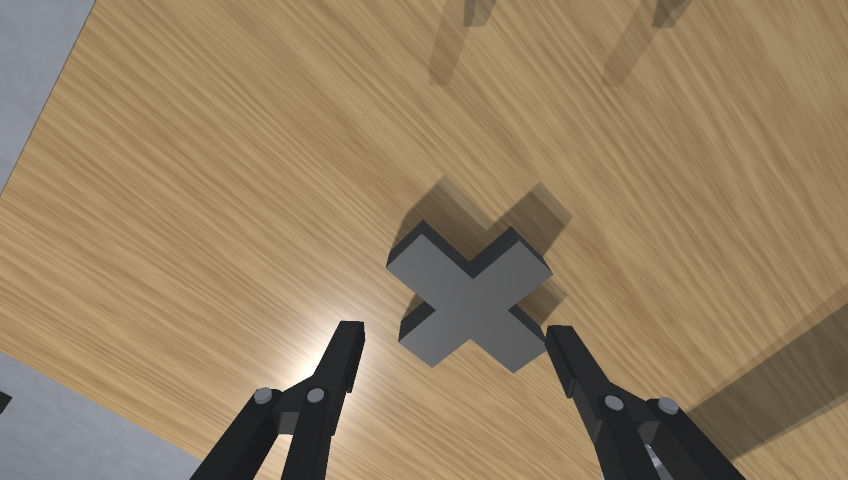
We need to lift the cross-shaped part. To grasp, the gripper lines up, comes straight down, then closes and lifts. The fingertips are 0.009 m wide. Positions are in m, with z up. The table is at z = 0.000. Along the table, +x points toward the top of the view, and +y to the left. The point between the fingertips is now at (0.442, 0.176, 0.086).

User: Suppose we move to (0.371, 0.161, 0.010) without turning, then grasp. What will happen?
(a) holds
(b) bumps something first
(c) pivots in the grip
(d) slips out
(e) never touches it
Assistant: b

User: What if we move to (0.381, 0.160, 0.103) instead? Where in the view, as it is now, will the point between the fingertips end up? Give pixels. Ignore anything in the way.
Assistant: (488, 477)

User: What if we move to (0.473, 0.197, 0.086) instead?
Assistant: (396, 262)

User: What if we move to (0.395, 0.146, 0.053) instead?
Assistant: (504, 364)

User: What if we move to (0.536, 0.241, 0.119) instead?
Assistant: (154, 52)
